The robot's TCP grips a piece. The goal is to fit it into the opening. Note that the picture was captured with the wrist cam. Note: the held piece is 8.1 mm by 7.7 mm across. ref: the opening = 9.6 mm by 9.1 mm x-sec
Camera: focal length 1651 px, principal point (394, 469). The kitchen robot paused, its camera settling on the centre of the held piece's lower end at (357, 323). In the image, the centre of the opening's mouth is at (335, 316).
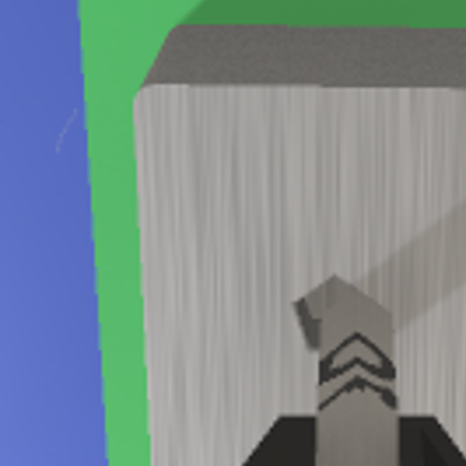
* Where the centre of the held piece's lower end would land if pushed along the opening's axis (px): (357, 318)
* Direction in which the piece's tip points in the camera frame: [-0.02, -0.43, 0.90]
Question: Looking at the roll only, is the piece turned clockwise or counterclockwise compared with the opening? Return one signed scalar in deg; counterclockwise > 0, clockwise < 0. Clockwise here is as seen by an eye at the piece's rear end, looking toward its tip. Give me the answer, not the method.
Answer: 0
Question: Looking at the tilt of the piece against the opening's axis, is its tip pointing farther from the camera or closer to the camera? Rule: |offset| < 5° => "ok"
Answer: ok
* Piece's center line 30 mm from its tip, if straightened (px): (357, 430)
